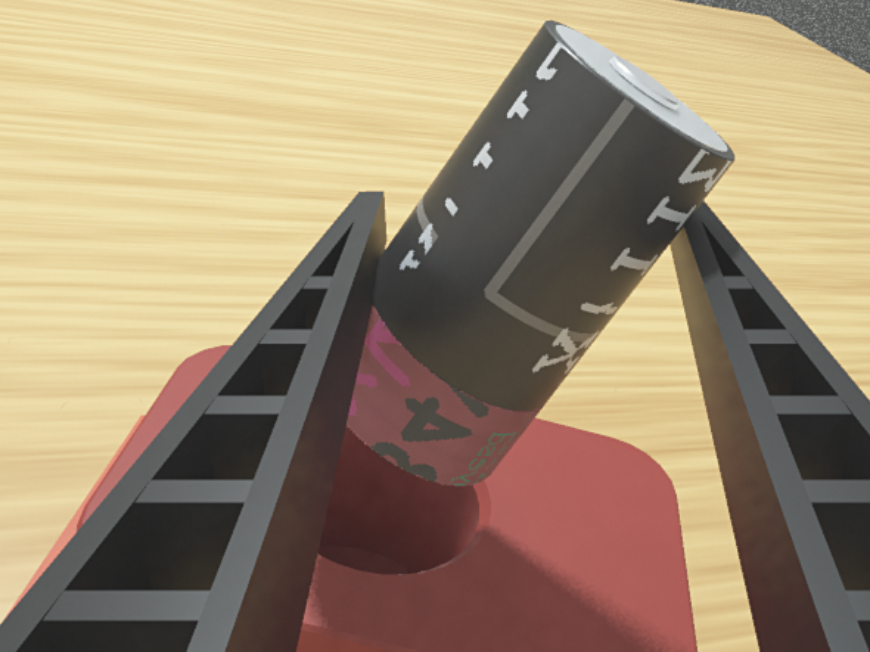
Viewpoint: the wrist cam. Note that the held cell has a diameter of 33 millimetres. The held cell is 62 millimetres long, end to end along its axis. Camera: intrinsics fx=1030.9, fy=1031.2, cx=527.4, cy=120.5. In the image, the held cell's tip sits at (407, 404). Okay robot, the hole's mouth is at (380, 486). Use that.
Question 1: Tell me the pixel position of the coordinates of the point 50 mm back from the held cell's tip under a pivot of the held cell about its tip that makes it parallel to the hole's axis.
(486, 107)
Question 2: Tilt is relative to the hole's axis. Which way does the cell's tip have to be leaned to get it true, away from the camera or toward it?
Away
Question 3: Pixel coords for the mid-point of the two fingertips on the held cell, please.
(527, 215)
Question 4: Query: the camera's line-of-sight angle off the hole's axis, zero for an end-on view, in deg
50.2°
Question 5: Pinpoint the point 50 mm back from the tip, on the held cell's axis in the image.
(596, 148)
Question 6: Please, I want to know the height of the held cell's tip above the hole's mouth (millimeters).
21.5 mm
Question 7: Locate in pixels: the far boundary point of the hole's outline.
(397, 423)
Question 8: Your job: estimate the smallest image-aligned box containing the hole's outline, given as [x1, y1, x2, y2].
[276, 419, 481, 566]
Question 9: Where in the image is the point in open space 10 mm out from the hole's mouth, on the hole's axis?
(393, 437)
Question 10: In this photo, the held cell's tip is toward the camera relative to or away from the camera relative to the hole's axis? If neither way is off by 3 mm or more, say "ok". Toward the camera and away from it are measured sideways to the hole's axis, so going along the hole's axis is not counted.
Toward
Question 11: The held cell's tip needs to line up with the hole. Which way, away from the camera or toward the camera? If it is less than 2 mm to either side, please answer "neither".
Away
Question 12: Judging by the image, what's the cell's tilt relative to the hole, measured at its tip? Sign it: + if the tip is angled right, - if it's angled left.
-19.5°
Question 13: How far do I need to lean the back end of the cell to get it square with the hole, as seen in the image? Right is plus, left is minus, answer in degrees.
-19.5°
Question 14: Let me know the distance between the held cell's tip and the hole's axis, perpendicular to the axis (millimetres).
6.5 mm
